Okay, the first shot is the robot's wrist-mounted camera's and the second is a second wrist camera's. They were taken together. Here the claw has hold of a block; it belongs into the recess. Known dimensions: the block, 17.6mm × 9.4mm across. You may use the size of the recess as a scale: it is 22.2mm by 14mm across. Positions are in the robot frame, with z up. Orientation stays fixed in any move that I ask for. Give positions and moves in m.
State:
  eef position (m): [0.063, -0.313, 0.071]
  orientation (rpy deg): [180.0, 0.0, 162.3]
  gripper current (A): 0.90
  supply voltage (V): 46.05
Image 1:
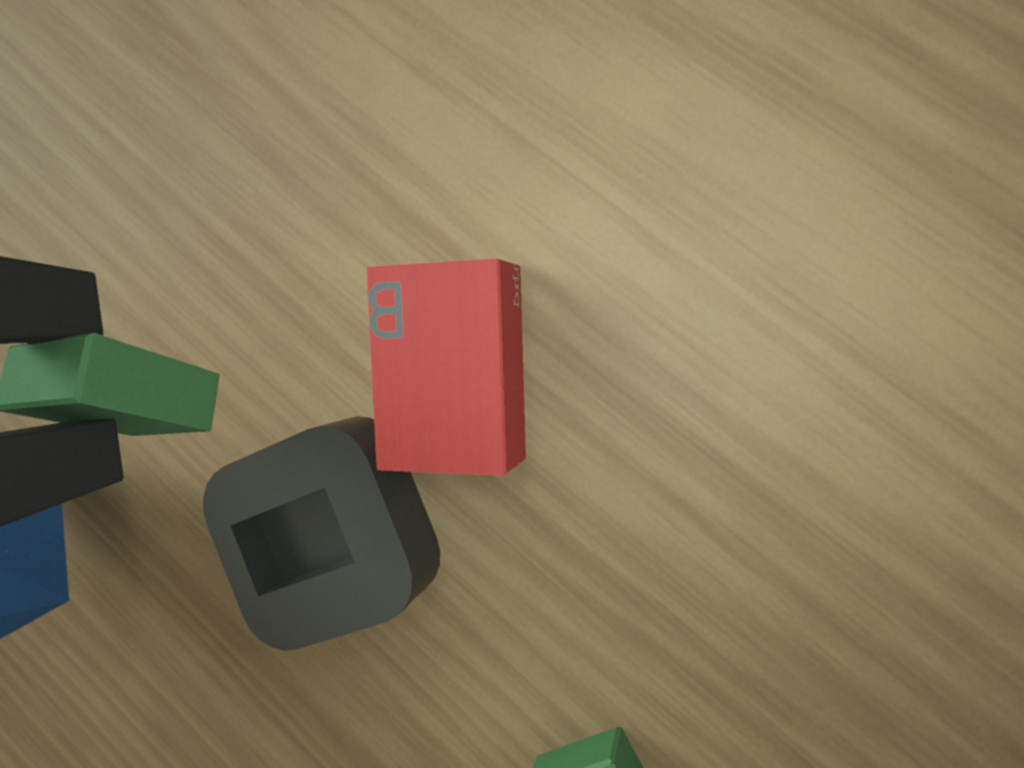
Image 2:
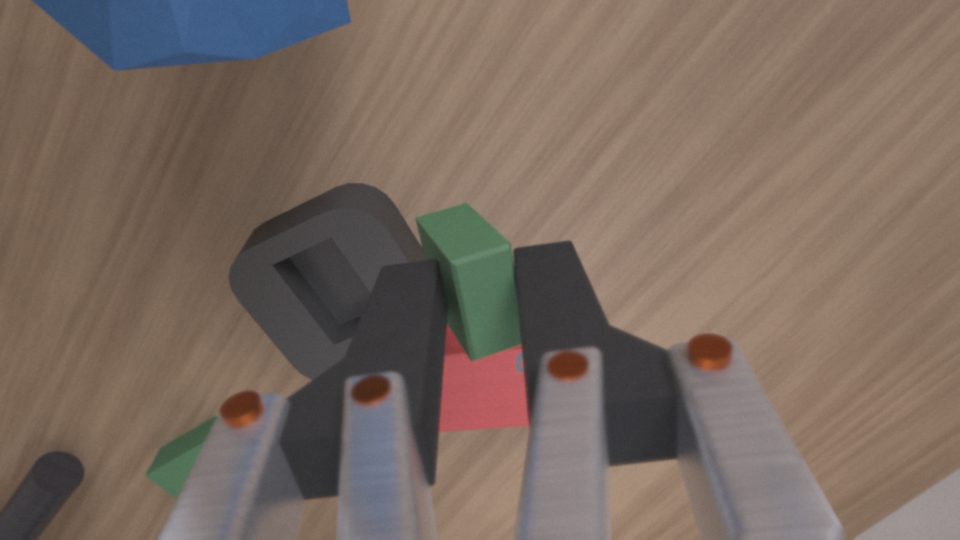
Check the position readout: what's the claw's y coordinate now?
-0.313 m

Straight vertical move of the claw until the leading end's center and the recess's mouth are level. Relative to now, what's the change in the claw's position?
[0.000, 0.000, -0.010]

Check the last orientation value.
[180.0, 0.0, 162.3]
